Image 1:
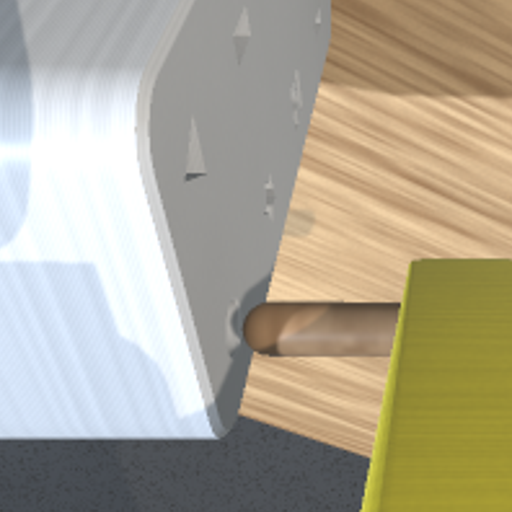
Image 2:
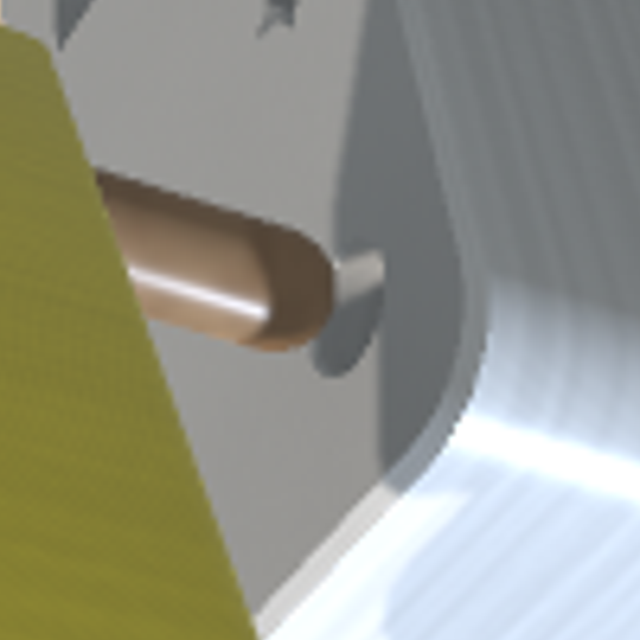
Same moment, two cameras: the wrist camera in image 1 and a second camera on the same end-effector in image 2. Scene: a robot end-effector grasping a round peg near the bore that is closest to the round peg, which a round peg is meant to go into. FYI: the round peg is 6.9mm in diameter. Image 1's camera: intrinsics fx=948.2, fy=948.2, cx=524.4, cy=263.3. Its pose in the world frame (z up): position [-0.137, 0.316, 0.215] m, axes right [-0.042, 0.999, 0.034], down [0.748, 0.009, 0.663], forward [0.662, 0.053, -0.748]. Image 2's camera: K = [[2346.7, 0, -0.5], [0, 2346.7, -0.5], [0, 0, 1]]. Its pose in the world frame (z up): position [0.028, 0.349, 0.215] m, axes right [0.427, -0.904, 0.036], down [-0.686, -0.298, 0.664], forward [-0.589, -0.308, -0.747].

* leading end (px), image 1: (243, 328)
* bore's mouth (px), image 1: (234, 328)
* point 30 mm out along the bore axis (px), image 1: (474, 329)
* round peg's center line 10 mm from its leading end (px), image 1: (324, 329)
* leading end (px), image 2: (327, 304)
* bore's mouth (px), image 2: (345, 308)
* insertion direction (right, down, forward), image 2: [0.90, 0.30, 0.31]
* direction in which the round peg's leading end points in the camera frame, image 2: [0.90, 0.30, 0.31]
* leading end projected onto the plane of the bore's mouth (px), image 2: (345, 310)
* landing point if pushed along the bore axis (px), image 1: (234, 328)
